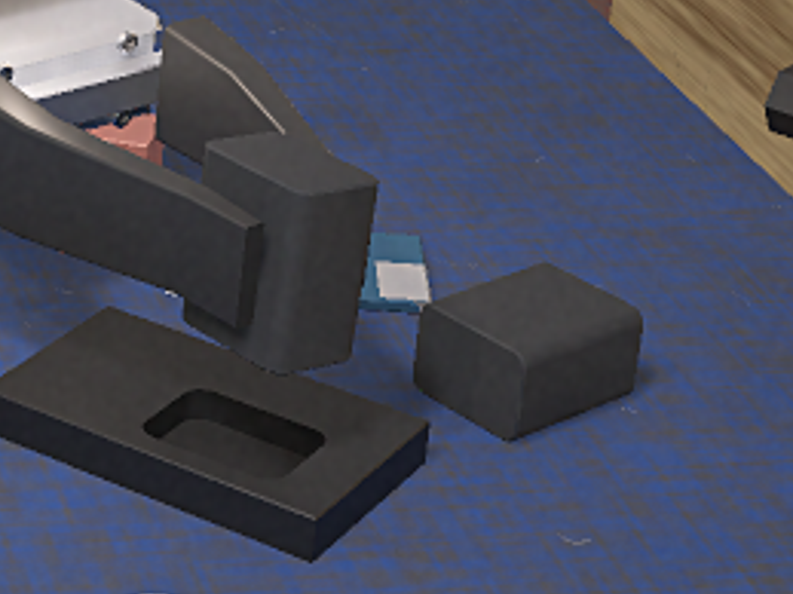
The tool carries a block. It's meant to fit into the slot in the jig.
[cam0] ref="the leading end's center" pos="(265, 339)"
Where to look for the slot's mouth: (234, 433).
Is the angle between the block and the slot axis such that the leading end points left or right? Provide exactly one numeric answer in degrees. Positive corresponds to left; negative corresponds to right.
3.1
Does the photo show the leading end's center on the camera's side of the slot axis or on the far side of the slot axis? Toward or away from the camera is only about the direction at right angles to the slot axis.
camera's side
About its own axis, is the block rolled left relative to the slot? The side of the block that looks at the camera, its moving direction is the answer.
yes
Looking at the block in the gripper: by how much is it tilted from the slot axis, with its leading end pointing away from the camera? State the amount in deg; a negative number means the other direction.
-5.4
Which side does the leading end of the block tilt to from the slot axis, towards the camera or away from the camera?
towards
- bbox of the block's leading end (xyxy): [177, 303, 354, 376]
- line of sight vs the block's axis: 67.5 deg
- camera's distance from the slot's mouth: 55.2 cm
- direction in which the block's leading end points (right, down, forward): [-0.10, 0.95, 0.30]
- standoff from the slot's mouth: 24 mm
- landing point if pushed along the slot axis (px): (255, 441)
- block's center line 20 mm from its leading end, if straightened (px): (273, 250)
